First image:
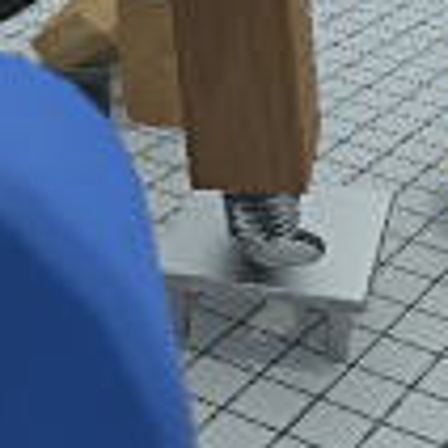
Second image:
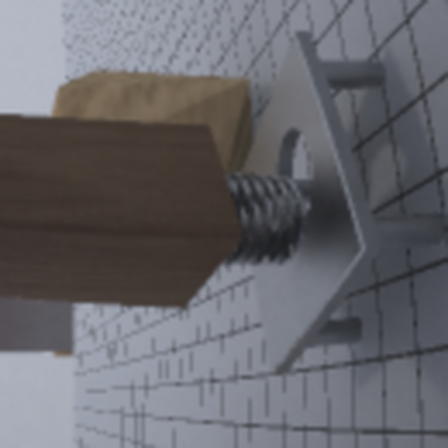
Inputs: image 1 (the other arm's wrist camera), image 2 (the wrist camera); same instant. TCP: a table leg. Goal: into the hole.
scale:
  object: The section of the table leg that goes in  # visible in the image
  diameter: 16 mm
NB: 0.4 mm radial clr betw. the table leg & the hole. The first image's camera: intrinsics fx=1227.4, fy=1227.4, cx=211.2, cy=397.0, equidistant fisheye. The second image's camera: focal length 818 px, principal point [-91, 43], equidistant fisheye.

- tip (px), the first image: [263, 222]
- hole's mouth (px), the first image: [284, 246]
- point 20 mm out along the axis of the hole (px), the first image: [288, 156]
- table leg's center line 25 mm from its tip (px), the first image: [254, 123]
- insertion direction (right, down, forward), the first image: [-0.01, 0.80, 0.59]
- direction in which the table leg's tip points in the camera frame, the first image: [0.10, 0.66, 0.75]
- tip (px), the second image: [282, 221]
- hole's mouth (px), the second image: [293, 176]
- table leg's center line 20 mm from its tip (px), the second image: [181, 217]
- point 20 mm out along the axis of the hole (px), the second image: [184, 181]
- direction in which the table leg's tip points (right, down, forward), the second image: [0.99, 0.11, 0.11]
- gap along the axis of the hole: 1.8 mm
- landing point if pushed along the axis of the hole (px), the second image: [291, 220]
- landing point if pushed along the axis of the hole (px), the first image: [263, 230]
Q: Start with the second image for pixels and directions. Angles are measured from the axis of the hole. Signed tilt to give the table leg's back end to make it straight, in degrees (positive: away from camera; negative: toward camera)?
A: +13°
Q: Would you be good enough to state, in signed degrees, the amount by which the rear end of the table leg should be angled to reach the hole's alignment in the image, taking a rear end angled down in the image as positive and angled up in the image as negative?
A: +5°
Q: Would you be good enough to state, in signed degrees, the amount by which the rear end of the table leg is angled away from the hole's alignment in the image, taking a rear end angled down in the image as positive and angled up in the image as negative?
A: -5°
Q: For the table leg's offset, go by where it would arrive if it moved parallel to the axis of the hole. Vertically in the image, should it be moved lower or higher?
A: Higher
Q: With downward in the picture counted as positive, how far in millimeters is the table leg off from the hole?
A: +7.6 mm
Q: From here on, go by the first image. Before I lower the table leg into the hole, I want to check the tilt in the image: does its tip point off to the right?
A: Yes
